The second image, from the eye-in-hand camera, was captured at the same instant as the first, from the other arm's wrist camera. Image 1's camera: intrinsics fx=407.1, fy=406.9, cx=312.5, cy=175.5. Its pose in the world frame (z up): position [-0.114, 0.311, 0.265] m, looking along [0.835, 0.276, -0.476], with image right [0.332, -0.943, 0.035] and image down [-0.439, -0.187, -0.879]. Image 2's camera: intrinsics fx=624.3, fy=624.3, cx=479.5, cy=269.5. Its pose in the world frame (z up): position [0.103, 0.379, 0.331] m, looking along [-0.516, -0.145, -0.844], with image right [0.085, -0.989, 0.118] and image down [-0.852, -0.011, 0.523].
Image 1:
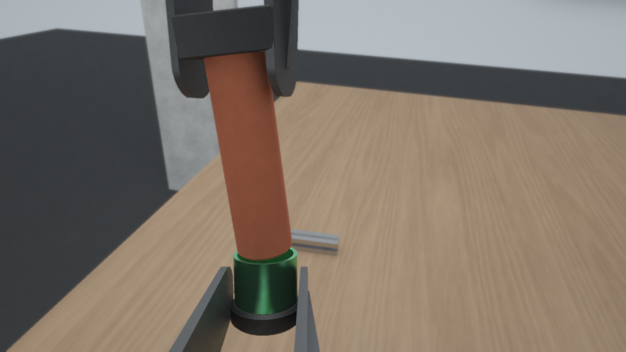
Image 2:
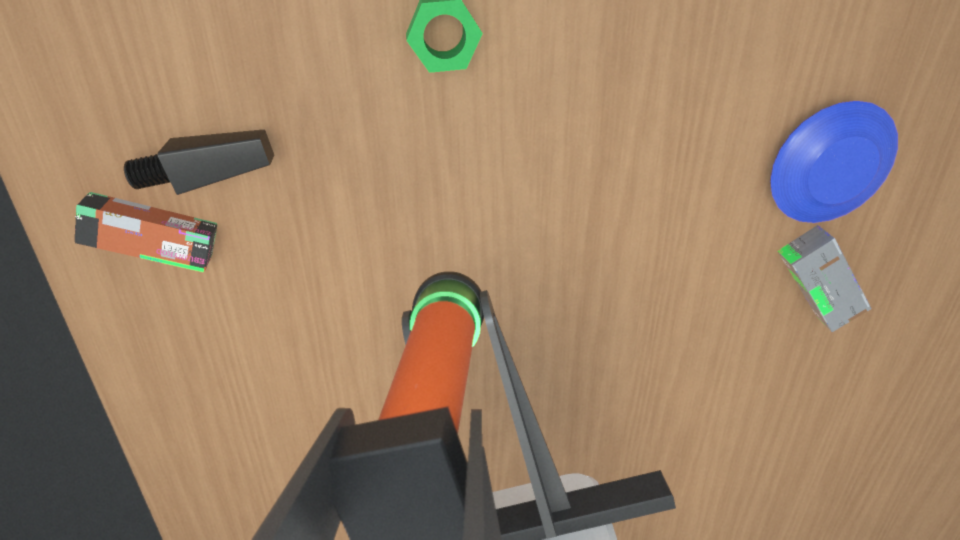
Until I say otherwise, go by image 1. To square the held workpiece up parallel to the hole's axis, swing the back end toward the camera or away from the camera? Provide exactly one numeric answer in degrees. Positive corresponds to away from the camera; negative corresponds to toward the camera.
8

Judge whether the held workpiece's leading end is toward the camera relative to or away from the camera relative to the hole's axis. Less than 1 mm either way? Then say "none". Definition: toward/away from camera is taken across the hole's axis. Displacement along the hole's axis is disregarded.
none
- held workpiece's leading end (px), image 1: [265, 248]
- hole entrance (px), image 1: [265, 253]
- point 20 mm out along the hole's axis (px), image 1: [264, 196]
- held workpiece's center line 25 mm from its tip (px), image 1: [254, 180]
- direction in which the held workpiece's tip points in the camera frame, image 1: [0.11, 0.95, 0.28]
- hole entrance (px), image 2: [445, 325]
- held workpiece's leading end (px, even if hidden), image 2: [444, 327]
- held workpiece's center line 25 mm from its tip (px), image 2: [433, 369]
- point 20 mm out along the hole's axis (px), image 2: [440, 347]
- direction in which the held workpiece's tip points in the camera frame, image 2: [0.07, -0.38, 0.92]
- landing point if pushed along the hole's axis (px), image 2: [445, 325]
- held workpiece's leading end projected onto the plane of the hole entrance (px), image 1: [265, 253]

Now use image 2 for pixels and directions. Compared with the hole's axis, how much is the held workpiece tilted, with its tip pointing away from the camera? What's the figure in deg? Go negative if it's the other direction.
-11

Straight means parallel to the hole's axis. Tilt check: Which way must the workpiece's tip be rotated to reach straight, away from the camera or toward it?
The tip must be rotated 11° away from the camera.
